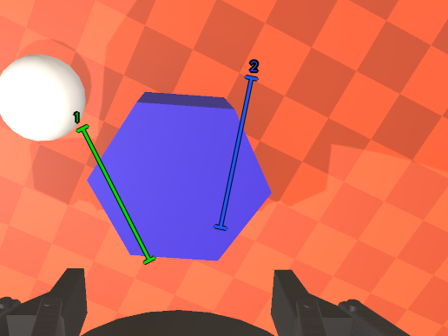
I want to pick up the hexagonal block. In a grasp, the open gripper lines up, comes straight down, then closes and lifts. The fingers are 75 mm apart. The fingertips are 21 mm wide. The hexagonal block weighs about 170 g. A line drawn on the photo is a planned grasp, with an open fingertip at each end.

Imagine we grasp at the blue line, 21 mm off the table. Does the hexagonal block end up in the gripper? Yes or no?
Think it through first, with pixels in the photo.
Open fingertips: (220, 227) and (251, 77)
Way in: a finger hits the hexagonal block at (202, 243).
Answer: No
